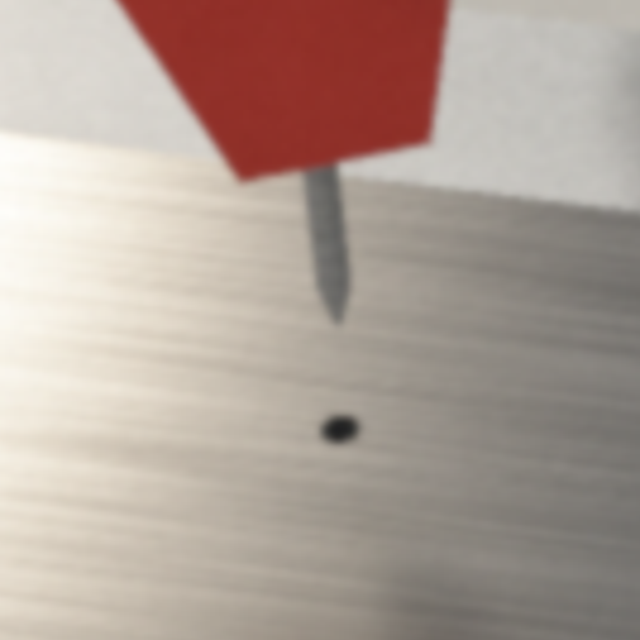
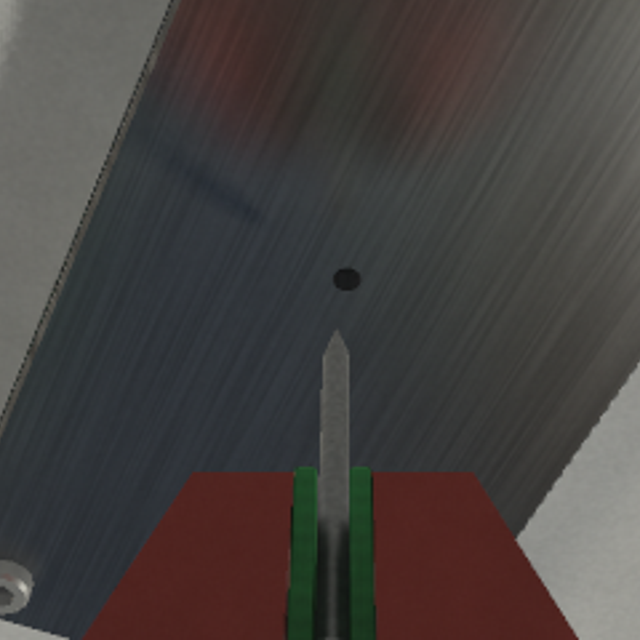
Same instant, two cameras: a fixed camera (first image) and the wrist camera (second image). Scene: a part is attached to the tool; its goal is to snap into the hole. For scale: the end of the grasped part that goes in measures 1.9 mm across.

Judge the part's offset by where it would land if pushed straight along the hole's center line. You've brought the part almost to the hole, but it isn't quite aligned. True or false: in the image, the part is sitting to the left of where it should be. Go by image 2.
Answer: True
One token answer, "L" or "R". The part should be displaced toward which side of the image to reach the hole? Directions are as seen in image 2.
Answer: R
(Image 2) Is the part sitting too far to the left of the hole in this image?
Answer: Yes
